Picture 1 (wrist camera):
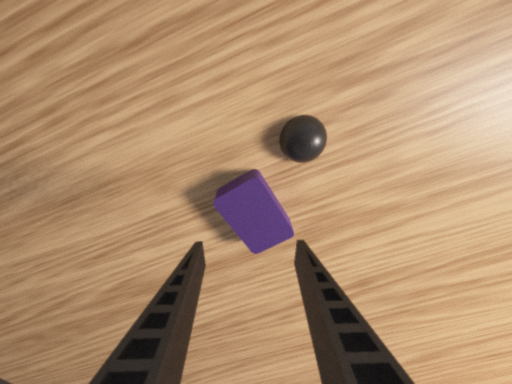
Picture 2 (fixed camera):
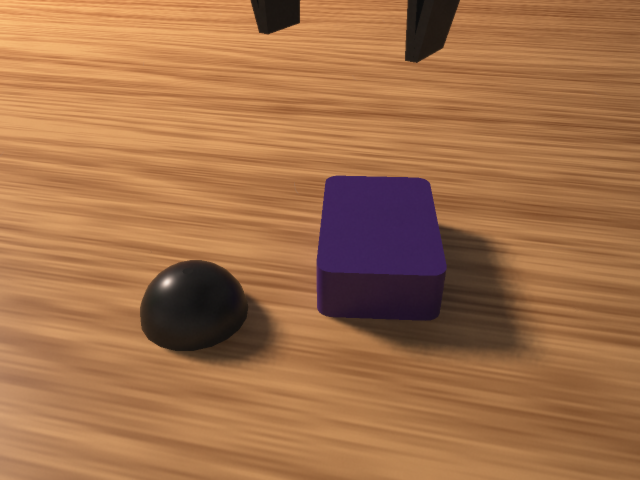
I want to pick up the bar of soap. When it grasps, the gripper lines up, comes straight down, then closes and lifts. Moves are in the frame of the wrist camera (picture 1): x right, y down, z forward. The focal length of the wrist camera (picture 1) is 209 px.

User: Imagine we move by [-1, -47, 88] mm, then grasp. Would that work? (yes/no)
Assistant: no

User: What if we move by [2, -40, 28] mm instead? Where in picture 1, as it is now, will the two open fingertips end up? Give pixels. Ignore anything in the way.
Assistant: [218, 178] and [290, 178]

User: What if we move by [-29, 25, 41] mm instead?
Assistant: [178, 271] and [244, 270]

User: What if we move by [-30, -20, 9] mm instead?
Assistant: [154, 213] and [239, 212]

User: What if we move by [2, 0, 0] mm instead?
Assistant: [207, 253] and [298, 252]
